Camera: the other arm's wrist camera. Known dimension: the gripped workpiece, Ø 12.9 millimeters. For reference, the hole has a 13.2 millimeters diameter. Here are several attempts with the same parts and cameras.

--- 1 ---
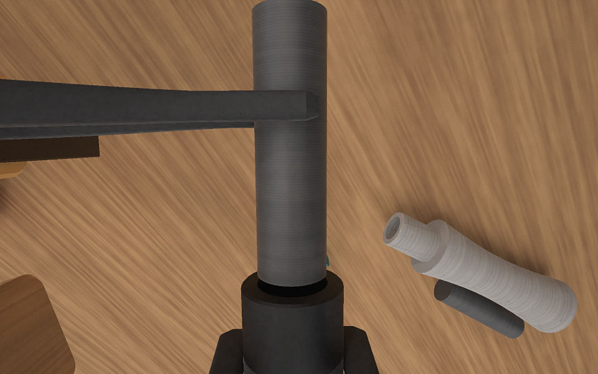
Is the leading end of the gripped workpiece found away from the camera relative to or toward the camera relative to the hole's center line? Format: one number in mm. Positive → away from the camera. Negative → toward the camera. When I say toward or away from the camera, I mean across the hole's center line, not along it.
0.0

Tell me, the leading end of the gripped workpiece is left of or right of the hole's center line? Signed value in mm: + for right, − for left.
0.0

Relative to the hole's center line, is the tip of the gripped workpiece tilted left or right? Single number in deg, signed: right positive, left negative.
-0.3

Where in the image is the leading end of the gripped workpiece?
(292, 272)

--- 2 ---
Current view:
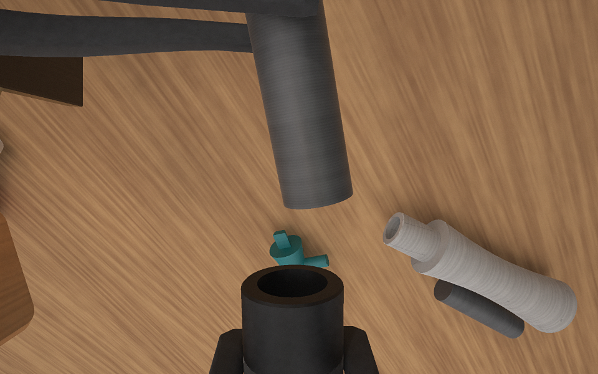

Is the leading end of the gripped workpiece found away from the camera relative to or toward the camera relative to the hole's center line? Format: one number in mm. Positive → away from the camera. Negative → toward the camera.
0.4

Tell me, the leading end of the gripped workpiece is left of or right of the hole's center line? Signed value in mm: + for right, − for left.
4.9

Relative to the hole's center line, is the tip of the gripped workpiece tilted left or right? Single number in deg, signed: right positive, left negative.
9.8

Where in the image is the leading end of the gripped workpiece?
(318, 198)

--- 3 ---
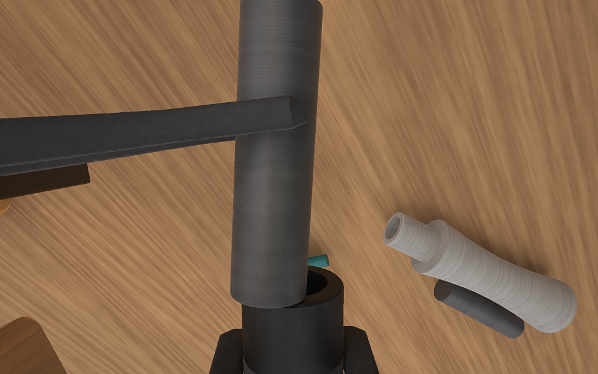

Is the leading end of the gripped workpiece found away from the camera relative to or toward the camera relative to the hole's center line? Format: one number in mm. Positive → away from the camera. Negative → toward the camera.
-5.7

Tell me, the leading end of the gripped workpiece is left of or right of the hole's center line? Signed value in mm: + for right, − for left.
-4.3

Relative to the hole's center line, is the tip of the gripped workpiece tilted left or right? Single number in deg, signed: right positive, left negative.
-3.9

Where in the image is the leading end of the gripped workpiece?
(268, 290)

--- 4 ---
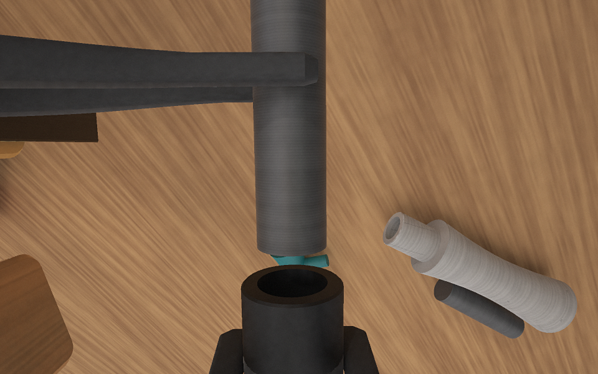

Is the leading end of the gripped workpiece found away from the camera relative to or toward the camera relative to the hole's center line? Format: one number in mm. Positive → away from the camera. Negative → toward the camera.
0.0

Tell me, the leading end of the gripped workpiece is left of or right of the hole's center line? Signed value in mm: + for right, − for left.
0.0

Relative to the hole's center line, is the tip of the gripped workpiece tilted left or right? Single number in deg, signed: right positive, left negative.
0.0

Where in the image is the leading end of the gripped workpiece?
(291, 245)

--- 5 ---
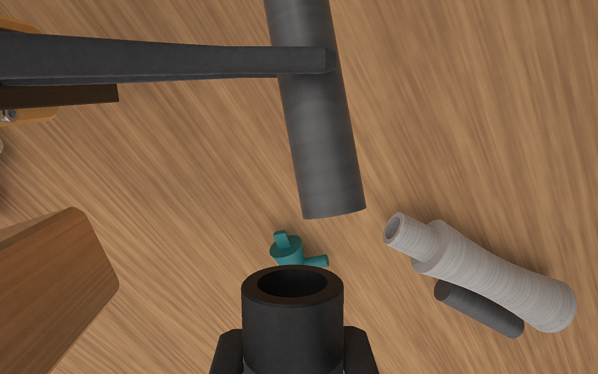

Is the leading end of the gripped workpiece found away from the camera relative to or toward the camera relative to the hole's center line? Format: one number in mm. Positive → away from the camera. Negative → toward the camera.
6.2

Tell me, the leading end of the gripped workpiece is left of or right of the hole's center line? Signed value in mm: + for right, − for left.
8.3

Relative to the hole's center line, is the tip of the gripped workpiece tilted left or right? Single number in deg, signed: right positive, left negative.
9.9

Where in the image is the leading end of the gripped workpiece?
(334, 212)

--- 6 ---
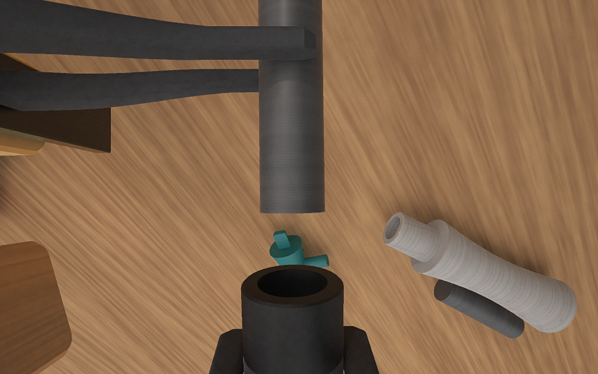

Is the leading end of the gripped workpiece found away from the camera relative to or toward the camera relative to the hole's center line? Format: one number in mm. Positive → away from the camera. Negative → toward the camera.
4.9

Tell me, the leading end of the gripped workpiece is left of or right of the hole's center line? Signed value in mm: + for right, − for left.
0.2

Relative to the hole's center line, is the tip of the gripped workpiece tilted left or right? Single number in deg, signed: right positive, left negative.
-0.2

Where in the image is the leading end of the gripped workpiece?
(292, 211)

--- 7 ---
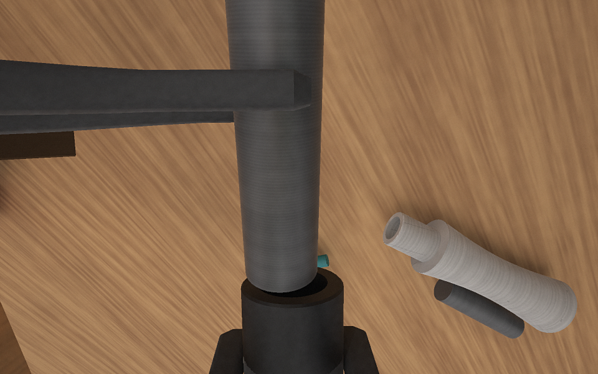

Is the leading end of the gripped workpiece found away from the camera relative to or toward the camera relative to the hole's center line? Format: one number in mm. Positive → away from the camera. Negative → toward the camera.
-2.1

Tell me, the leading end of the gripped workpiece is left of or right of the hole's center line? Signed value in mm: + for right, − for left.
-2.0

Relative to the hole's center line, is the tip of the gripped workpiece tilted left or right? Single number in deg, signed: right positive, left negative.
-0.1

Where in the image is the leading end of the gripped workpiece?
(281, 267)

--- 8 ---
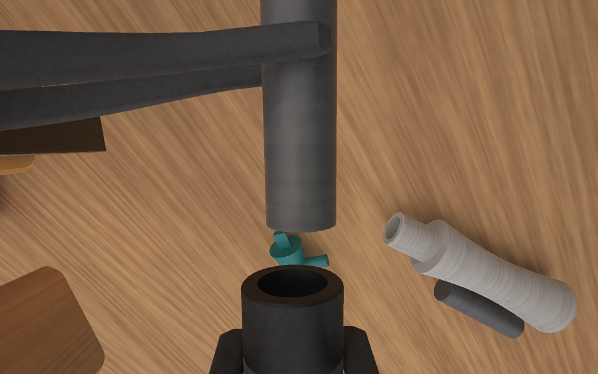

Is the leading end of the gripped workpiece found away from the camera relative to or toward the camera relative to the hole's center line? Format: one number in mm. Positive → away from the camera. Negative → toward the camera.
0.1

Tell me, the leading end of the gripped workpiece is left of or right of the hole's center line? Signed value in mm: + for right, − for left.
1.8

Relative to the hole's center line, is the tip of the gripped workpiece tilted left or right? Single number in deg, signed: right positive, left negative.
0.0

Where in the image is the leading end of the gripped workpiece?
(301, 222)
